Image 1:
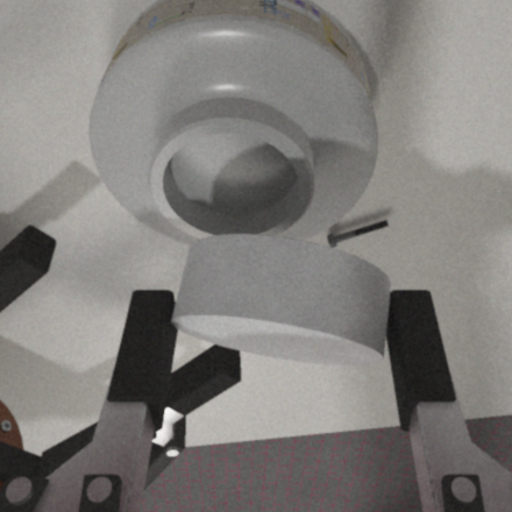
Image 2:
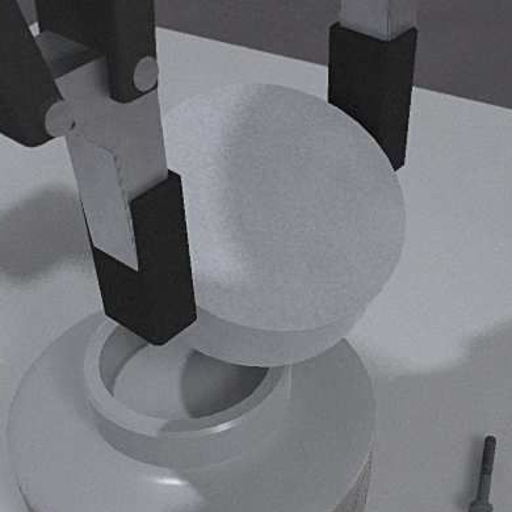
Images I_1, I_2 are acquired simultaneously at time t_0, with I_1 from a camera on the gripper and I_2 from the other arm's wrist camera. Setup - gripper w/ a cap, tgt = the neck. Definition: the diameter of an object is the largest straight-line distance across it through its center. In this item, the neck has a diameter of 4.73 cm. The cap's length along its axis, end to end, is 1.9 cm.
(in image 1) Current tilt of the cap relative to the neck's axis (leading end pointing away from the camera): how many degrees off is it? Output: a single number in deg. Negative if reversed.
-26

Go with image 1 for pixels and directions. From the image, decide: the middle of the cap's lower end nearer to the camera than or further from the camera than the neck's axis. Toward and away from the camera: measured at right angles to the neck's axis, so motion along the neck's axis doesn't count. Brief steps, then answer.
Image 1: leading end at [288, 270], neck at [231, 189]
Image 2: leading end at [254, 248], neck at [185, 355]
Let g be the gap along the axis, d the offset away from image 1's camera, and s the offset to the right in image 1
s ≈ 16.5 mm
In image 1 it looks 19.8 mm out along the axis: 0.65 g + 0.75 d - 0.06 s = 19.8
In image 2 it looks 20.4 mm out along the axis: 0.72 g - 0.55 d + 0.42 s = 20.4
Solving: g = 24.0 mm, d = 6.9 mm
Answer: Further

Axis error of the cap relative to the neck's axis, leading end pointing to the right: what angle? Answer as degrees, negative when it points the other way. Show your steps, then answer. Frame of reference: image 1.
Leading end at [288, 270]
10 mm back along its center line: [282, 308]
If it were straight, that would be at [288, 300]
The difference has a component of 5.7 px to the left
At about 3.96 px/mm, that's 5.7 / 3.96 = 1.4 mm
Its tail end leans asin(1.4 / 10) = 8° that way, so its leading end points to the right
Answer: +8

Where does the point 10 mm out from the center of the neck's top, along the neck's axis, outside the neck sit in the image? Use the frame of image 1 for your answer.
[229, 213]

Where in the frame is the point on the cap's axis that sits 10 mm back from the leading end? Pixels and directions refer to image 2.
[263, 224]

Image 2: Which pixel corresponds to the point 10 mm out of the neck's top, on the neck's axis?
[180, 322]

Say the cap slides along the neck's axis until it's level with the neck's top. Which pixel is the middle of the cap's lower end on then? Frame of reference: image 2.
[258, 332]

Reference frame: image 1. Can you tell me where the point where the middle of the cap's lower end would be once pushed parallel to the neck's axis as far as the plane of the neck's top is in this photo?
[287, 208]

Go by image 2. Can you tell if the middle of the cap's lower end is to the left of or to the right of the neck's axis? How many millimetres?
16.9 mm right

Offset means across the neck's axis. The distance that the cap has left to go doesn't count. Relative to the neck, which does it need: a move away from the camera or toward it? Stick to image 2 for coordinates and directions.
toward

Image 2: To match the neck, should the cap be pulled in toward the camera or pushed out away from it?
Pulled in
